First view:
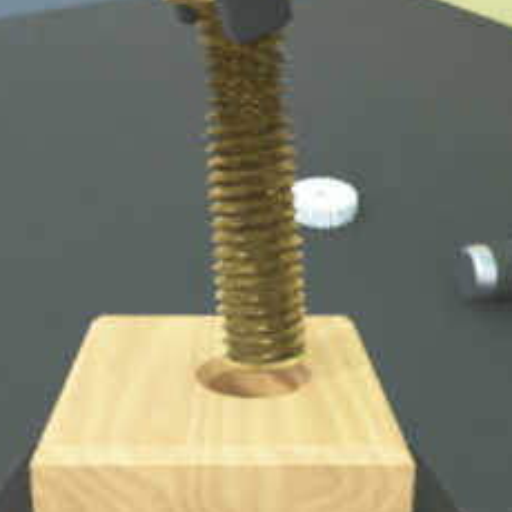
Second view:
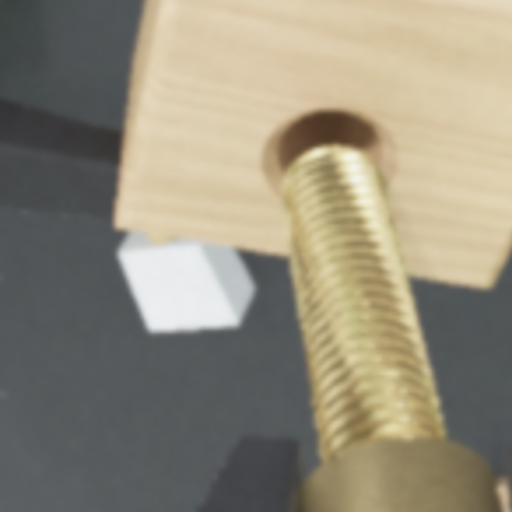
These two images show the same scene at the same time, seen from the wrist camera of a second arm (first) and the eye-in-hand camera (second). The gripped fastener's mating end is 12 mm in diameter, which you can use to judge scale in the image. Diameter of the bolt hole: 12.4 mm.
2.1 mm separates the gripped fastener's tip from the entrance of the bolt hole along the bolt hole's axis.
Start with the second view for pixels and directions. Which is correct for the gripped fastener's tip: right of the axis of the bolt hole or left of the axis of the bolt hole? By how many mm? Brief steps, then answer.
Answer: Tip at x=331, y=185, bolt hole at x=330, y=162
Gap along the axis ≈ 2.1 mm
Pushed straight in, it lands at x=331, y=173
Its miss has a component of 0.7 px right
Scale that way ≈ 8.67 px/mm
Offset = 0.7 / 8.67 = 0.1 mm
Answer: right, 0.1 mm

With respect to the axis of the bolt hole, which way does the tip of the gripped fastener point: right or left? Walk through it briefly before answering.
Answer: Tip at x=331, y=185
30 mm back along its center line: x=369, y=373
If it were straight, that would be at x=342, y=386
The difference has a component of 27.4 px right
At about 10.11 px/mm, that's 27.4 / 10.11 = 2.7 mm
Its rear end leans asin(2.7 / 30) = 5° that way, so its tip points left
Answer: left

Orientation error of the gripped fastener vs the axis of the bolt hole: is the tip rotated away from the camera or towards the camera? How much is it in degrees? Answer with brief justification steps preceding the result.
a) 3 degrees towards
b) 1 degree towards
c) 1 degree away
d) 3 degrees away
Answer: If it were straight, the gripped fastener would be seen about 42° from end-on
It's seen about 39° from end-on
Its rear end leans 42 - 39 = 3° towards the camera, so its tip points away from the camera
Answer: d

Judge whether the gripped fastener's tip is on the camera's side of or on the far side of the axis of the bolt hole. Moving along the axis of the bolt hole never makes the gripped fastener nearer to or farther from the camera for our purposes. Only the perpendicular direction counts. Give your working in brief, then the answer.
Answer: The second view: tip at x=331, y=185, bolt hole at x=330, y=162
The first view: tip at x=264, y=358, bolt hole at x=253, y=374
Let g be the gap along the axis, d the offset away from the second view's camera, and s the offset to the right in the second view
s ≈ 0.1 mm
In the second view it looks 2.6 mm out along the axis: 0.65 g + 0.76 d = 2.6
In the first view it looks 2.2 mm out along the axis: 0.92 g + 0.13 d + 0.36 s = 2.2
Solving: g = 2.1 mm, d = 1.6 mm
Answer: far side

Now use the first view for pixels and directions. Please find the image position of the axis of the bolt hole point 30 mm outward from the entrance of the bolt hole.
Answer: x=255, y=150

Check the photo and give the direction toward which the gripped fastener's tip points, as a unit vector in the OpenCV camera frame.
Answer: [0.08, 0.97, 0.25]

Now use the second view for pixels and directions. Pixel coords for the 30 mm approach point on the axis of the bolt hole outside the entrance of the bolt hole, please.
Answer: x=340, y=359

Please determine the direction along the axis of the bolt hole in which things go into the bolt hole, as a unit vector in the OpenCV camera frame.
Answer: [-0.07, -0.72, 0.70]

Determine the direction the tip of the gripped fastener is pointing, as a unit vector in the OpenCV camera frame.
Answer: [-0.16, -0.67, 0.73]

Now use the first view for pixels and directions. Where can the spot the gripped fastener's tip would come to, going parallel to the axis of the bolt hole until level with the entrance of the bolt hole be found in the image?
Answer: x=264, y=372

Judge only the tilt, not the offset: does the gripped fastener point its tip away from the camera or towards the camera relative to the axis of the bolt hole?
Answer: towards
